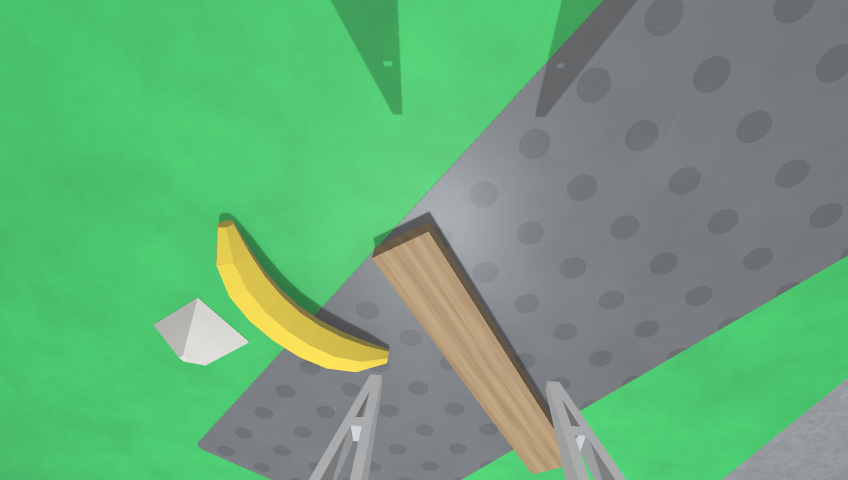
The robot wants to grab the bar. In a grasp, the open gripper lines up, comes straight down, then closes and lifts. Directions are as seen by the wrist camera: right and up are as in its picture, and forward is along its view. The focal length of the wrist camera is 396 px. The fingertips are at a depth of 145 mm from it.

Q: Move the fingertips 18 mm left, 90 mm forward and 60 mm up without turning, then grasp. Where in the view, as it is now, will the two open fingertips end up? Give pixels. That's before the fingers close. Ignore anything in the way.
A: (367, 224) and (468, 227)

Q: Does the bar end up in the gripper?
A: No

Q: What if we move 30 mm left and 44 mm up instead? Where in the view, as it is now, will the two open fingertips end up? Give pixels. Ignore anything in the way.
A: (301, 258) and (464, 262)

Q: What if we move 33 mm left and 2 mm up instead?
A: (294, 372) and (456, 378)

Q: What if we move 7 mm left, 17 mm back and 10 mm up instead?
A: (353, 367) and (539, 374)

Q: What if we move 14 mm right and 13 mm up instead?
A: (421, 342) and (585, 348)
